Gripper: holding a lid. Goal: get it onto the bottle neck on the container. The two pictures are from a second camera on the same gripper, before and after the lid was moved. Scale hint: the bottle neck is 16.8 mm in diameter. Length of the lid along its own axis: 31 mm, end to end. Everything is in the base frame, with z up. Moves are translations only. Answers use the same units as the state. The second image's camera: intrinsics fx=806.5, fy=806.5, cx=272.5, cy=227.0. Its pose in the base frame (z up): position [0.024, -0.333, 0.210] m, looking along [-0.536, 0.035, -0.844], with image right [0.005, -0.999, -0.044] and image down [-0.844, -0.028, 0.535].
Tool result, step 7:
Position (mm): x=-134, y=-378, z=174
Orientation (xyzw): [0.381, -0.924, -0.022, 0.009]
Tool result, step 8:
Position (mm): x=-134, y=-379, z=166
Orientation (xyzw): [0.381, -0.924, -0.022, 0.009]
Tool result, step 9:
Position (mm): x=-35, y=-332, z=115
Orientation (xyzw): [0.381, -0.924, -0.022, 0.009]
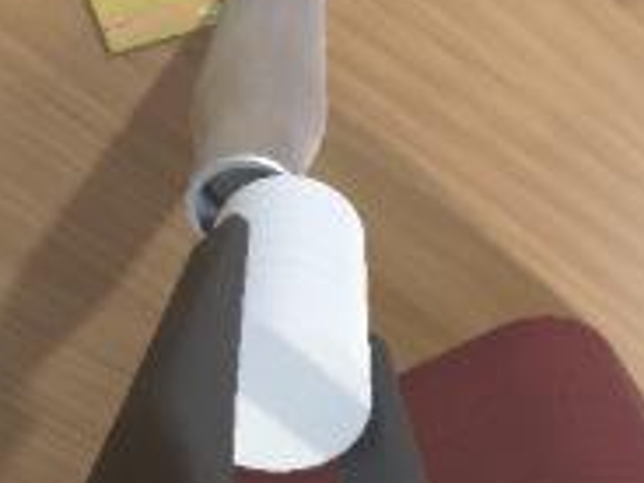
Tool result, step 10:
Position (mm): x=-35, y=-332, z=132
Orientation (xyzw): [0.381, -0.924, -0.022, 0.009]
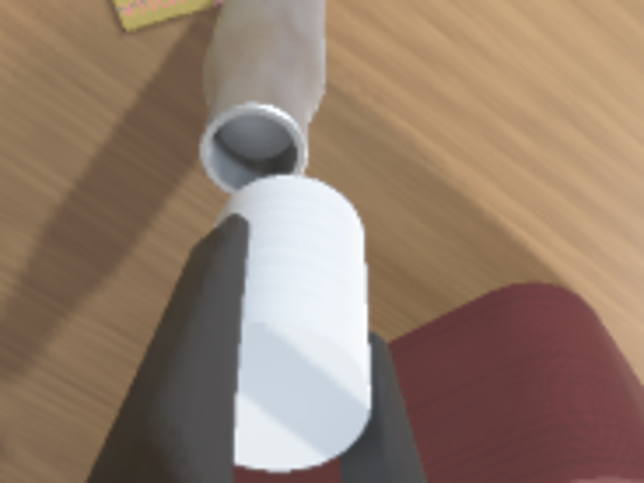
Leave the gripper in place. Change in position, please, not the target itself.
x=0, y=0, z=0
